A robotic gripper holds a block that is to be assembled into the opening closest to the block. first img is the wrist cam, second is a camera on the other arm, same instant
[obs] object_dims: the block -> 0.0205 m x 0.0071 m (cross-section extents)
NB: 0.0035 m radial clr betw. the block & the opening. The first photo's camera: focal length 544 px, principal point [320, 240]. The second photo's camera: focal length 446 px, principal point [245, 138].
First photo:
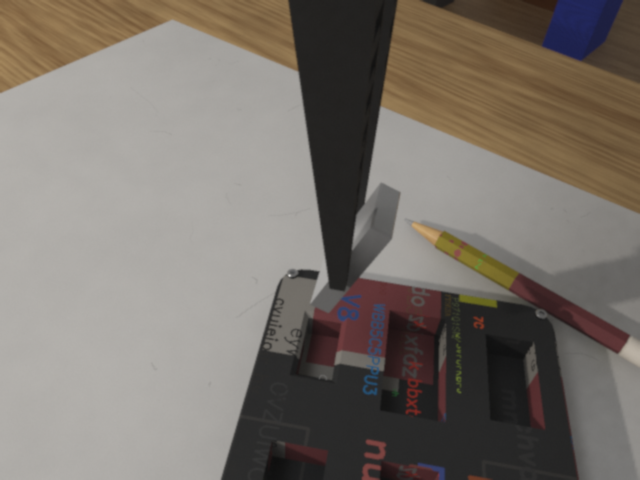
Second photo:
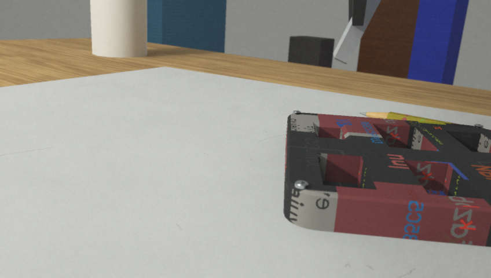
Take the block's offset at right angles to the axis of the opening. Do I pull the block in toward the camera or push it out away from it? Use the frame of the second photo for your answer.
Push it out away from the camera, 2 mm.

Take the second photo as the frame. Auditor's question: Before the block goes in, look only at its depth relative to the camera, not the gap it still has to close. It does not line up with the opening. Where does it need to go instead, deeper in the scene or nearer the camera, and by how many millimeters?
Deeper in the scene, 2 mm

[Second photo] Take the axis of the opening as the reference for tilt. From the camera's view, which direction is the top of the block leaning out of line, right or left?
Right
